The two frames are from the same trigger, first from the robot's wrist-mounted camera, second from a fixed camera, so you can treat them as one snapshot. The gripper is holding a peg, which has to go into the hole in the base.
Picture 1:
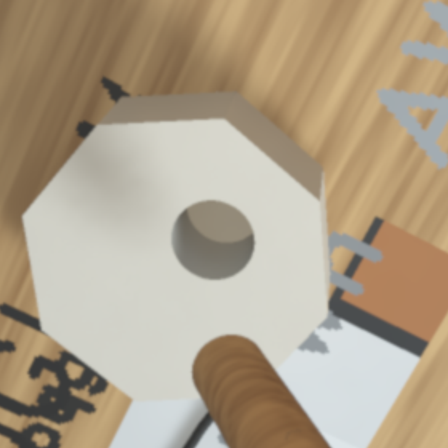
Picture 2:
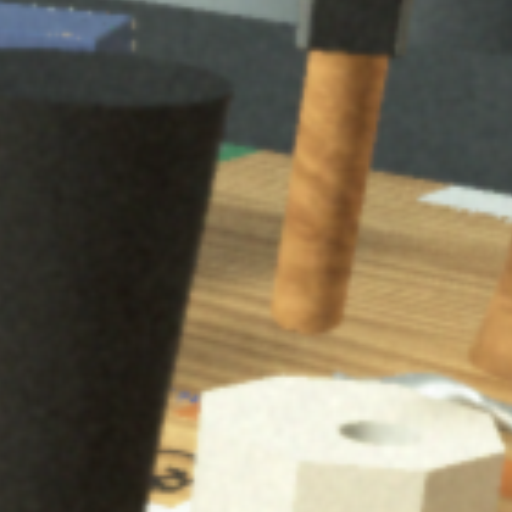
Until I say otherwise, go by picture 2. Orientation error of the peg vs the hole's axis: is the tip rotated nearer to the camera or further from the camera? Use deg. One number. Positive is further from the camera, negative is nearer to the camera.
18.8
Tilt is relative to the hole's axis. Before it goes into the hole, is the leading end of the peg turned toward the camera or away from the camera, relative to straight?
away
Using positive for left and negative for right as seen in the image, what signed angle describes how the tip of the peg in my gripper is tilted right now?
2.5°
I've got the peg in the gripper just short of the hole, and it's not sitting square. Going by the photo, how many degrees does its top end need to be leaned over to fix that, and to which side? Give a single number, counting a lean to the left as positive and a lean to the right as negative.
2.5°
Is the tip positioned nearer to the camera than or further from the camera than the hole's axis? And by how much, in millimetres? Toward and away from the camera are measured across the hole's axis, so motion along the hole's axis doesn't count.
nearer, 4.3 mm
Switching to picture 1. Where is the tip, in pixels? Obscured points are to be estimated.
(227,367)
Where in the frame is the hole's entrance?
(213,240)
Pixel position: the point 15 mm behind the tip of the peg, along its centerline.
(252,406)
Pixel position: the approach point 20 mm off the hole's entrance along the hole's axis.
(197,283)
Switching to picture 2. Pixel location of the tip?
(305,317)
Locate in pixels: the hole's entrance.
(379,433)
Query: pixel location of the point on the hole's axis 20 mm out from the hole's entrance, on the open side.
(395,311)
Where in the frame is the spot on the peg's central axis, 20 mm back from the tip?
(324,206)
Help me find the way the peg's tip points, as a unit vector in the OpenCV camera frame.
[-0.03, 0.76, 0.65]
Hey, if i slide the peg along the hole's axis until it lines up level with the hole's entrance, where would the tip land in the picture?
(292,432)
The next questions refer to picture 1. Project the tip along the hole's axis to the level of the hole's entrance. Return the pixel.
(238,321)
